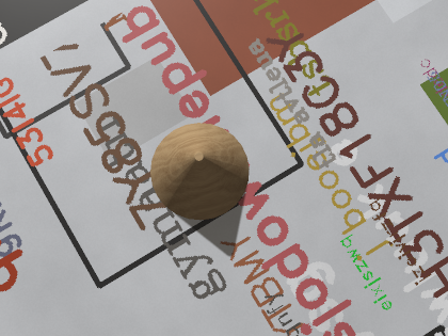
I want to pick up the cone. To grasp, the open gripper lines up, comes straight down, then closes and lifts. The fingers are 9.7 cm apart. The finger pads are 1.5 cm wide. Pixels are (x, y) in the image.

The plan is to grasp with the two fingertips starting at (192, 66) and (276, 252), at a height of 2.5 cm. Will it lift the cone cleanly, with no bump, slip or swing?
No.
